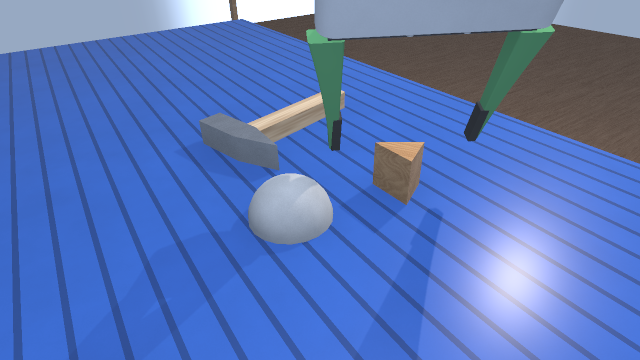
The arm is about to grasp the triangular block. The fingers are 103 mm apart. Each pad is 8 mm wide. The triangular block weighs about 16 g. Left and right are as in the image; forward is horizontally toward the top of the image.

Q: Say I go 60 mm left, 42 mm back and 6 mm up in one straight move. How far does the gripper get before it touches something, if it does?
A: All the way
